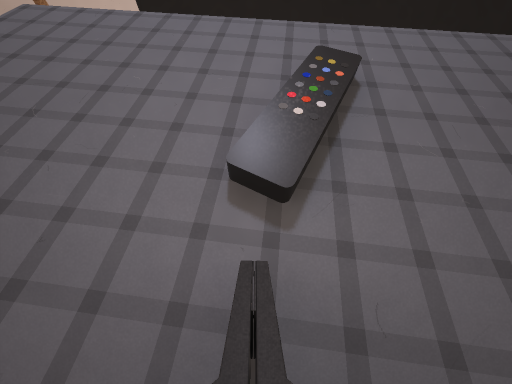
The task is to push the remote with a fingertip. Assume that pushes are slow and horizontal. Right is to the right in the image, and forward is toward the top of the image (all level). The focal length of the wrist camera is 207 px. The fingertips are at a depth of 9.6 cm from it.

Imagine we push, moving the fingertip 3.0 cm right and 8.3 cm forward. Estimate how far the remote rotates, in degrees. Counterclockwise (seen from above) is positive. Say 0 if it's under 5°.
0

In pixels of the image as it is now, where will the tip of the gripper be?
(299, 149)
